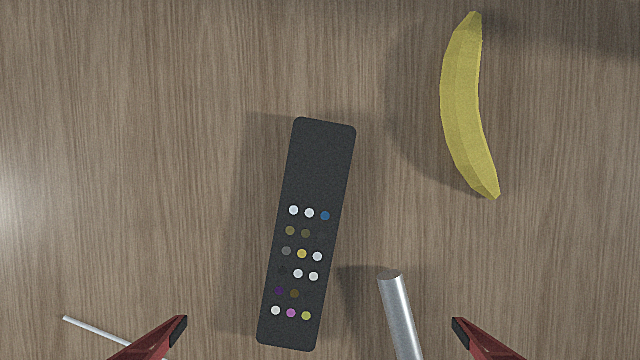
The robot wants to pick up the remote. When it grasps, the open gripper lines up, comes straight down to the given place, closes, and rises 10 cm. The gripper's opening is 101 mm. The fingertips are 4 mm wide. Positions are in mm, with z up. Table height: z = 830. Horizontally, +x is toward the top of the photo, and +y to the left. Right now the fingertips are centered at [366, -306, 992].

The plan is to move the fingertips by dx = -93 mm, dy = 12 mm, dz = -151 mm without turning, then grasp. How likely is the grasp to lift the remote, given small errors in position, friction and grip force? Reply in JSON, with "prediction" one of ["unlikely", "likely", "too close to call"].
{"prediction": "unlikely"}

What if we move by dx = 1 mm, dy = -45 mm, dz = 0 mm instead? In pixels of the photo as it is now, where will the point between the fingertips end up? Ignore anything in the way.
[436, 319]
